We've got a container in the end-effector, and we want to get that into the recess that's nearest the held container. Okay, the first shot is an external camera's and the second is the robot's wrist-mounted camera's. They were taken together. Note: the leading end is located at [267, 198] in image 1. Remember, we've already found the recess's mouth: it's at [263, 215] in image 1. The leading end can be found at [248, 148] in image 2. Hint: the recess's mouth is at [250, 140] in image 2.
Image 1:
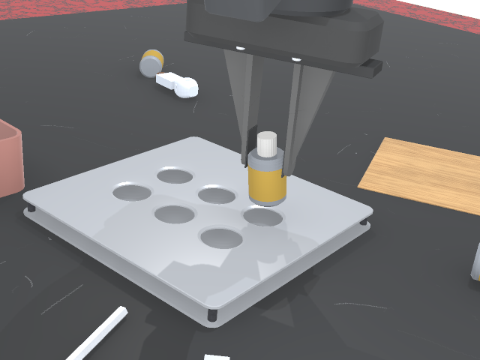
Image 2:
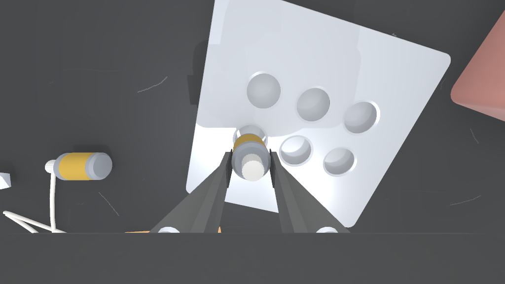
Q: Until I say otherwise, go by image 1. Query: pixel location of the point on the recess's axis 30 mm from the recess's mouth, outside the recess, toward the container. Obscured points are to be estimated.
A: [267, 173]
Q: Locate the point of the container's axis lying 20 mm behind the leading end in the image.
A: [267, 171]
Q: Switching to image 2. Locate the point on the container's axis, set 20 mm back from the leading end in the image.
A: [250, 156]
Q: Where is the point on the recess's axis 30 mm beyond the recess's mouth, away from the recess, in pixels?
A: [249, 155]
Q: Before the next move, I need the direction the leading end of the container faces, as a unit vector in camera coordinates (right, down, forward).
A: [-0.07, -0.24, 0.97]
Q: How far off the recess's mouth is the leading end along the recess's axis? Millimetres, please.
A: 11.5 mm
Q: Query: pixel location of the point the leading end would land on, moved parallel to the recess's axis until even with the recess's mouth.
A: [249, 142]
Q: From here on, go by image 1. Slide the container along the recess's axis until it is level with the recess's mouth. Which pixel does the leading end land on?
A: [265, 214]
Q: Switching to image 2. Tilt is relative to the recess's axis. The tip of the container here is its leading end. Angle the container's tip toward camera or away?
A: toward
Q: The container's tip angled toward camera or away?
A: away
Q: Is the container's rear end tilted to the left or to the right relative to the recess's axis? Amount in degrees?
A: Right, 4 degrees
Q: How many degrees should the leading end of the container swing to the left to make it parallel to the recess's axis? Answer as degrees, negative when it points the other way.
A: -4
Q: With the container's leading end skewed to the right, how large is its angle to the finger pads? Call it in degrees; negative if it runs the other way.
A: -4
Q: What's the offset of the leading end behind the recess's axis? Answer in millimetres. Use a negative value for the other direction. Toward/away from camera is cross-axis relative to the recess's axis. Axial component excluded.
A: 2.4
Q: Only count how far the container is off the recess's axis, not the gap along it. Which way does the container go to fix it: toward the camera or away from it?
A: Toward the camera, 2.4 mm.
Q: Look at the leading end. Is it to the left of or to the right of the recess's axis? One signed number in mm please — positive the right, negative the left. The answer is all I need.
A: -0.9
